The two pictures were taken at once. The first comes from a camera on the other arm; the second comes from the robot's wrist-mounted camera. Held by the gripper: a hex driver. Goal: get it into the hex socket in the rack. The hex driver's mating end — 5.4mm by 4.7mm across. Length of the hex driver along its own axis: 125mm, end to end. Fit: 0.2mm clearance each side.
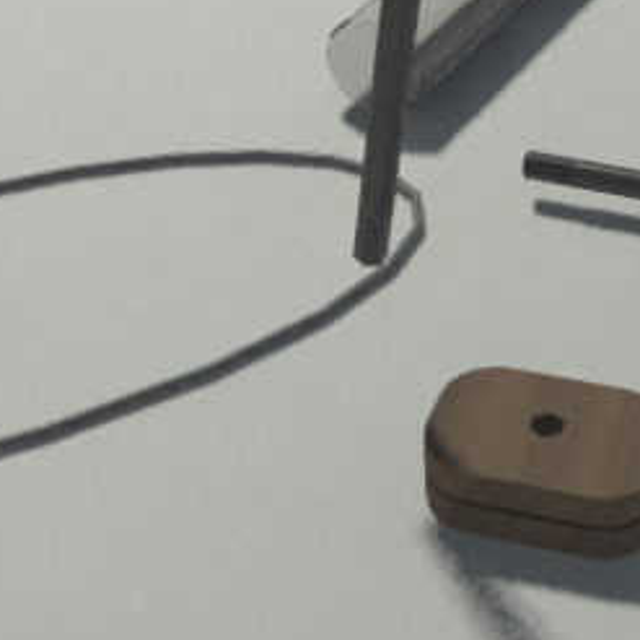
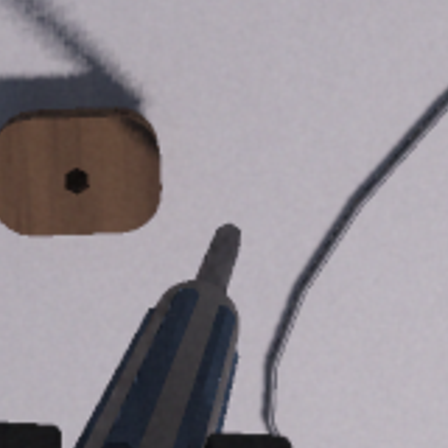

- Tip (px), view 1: (370, 257)
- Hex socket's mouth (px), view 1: (547, 425)
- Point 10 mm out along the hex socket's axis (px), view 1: (547, 372)
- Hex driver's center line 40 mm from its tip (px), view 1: (395, 45)
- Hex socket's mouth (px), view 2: (76, 181)
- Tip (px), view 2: (229, 235)
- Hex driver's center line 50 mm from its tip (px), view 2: (202, 306)
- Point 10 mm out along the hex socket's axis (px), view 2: (74, 192)
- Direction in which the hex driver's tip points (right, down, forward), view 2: [0.19, -0.03, 0.98]
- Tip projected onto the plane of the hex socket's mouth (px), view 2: (220, 209)
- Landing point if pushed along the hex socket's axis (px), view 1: (375, 362)

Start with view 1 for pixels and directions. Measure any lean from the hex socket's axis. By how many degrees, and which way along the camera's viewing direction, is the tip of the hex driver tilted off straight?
7° away from the camera

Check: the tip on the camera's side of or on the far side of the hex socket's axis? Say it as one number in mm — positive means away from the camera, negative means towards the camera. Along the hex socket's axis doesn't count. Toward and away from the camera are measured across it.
+16.0

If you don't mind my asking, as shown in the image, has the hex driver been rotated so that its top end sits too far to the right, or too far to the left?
Its top end sits 8° too far to the right.

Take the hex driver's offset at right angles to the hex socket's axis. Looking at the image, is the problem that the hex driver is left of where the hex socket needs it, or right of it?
It's left of it.

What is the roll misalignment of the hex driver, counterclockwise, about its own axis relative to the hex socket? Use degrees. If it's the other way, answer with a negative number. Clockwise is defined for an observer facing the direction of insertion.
-5
